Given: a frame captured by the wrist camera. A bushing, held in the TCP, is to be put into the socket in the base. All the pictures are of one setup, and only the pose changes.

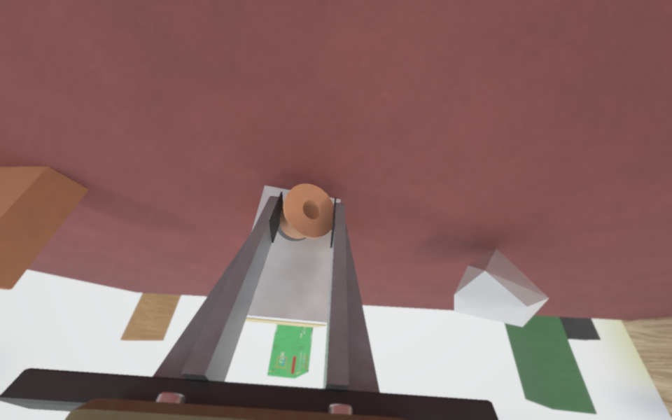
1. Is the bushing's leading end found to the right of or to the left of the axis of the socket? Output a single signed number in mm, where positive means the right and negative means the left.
0.3
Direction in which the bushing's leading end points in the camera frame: [-0.56, 0.33, 0.76]

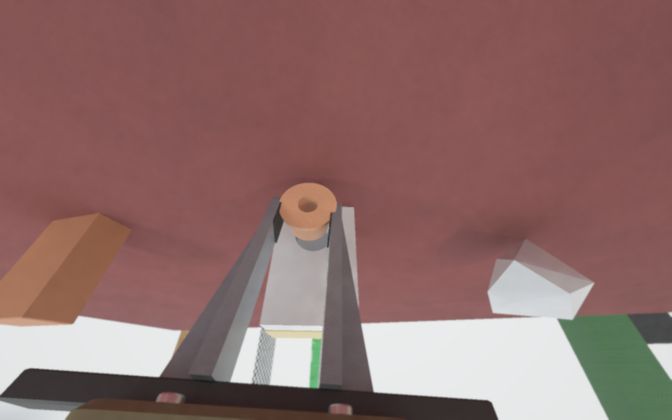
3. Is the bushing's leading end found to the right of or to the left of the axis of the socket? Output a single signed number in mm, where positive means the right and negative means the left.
-2.0
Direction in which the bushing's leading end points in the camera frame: [-0.05, 0.59, 0.81]

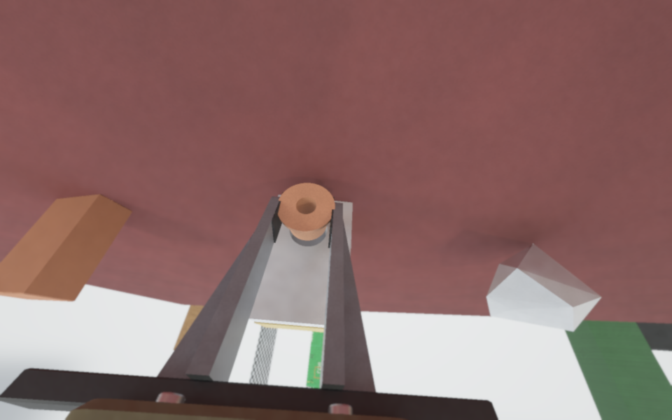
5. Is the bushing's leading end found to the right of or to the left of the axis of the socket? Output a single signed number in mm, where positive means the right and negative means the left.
0.0
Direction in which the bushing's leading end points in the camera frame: [-0.05, 0.53, 0.84]

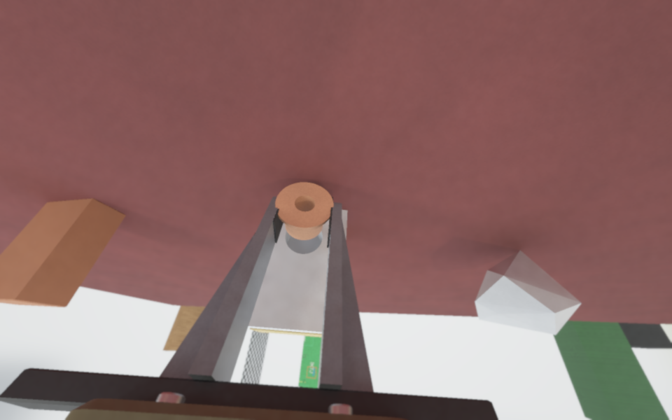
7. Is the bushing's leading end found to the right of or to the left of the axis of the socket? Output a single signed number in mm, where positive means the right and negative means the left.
0.2
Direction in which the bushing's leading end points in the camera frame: [-0.13, 0.60, 0.79]

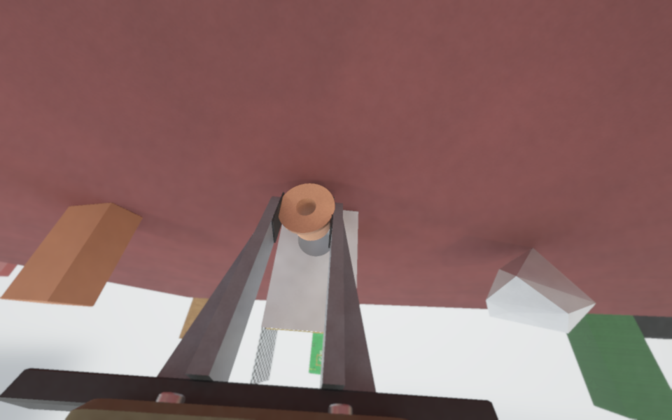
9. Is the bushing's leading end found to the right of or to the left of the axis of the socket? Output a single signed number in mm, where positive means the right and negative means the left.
-1.9
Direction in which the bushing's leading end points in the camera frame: [0.09, 0.50, 0.86]

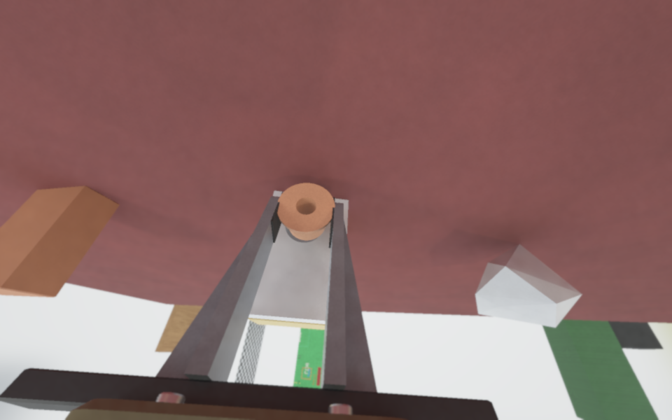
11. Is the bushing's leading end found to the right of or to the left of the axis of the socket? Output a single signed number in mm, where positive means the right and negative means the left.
1.5
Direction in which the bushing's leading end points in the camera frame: [-0.08, 0.52, 0.85]

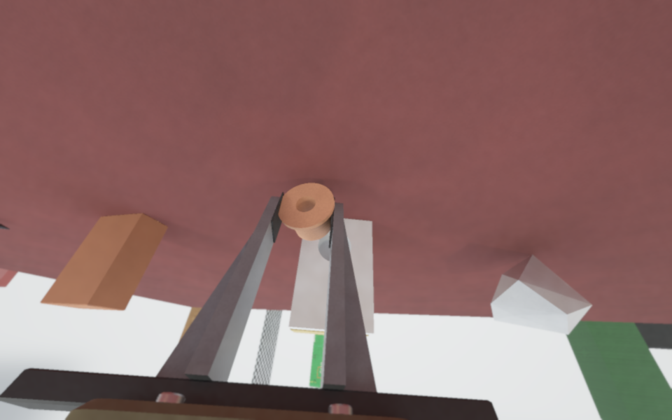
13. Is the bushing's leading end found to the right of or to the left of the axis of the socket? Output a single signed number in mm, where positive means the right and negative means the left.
-13.3
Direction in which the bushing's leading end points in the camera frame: [0.15, 0.60, 0.78]
